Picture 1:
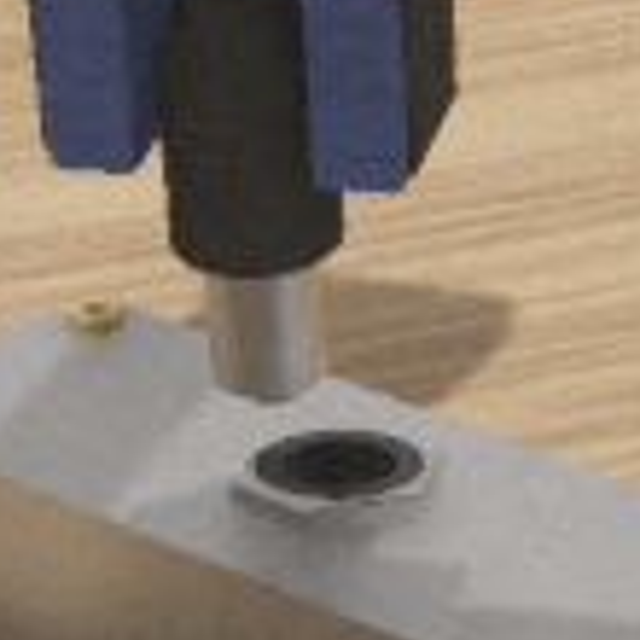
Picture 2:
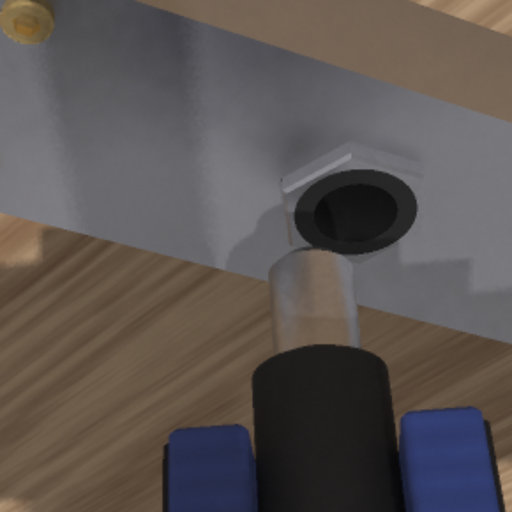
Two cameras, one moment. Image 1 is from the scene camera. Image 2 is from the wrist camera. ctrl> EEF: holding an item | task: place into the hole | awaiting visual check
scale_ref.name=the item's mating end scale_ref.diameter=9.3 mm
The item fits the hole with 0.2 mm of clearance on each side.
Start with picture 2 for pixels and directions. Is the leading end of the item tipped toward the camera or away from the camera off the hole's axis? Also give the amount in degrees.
Toward, 9 degrees
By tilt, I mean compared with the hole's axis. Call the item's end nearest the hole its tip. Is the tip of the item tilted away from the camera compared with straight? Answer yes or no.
no
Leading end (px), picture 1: (269, 385)
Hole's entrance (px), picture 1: (339, 463)
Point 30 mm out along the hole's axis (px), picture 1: (334, 117)
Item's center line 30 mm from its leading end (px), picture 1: (243, 55)
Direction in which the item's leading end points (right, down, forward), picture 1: [0.04, 0.87, 0.50]
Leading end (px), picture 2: (309, 262)
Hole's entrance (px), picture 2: (355, 213)
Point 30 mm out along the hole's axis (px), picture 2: (387, 441)
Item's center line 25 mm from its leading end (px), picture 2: (328, 480)
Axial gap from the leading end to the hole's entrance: 7 mm
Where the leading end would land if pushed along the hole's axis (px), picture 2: (305, 219)
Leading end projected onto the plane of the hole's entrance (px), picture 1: (271, 458)
